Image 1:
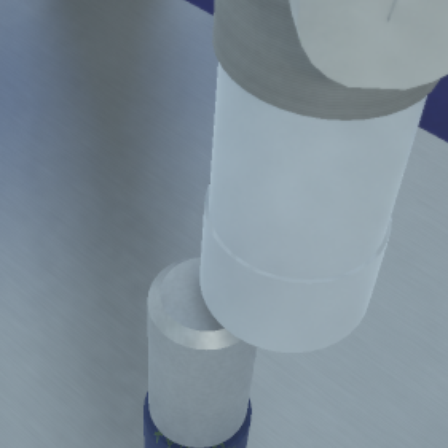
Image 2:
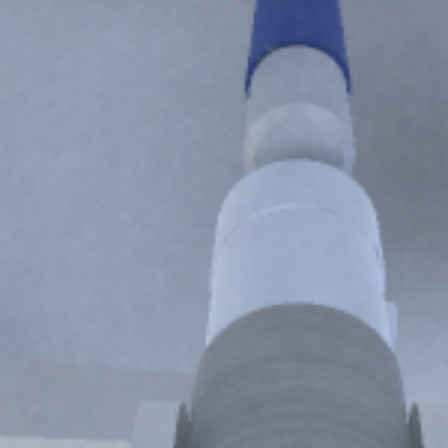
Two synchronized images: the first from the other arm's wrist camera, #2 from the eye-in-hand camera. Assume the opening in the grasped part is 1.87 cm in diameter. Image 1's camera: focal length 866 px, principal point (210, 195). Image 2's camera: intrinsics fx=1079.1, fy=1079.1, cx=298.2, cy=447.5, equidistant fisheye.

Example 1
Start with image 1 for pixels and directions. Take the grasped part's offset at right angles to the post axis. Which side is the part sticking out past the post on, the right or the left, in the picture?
right

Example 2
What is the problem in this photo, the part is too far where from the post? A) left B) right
B

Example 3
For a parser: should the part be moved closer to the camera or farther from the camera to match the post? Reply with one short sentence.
It should be moved closer to the camera.

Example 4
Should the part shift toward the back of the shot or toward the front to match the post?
Toward the front

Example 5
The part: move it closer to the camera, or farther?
Closer
